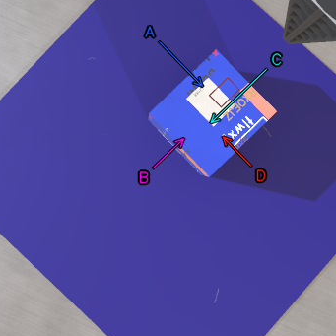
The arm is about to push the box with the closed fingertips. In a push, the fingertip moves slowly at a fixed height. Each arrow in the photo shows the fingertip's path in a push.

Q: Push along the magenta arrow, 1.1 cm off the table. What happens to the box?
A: It slides along with almost no turn.
